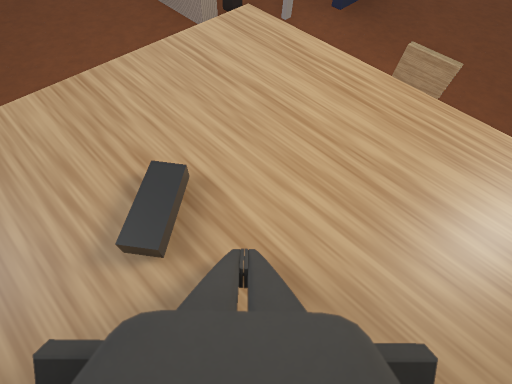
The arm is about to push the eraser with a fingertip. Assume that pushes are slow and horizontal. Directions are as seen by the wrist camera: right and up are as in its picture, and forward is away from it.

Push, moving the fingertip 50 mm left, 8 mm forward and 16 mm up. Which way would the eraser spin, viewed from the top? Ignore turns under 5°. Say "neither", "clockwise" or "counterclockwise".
clockwise
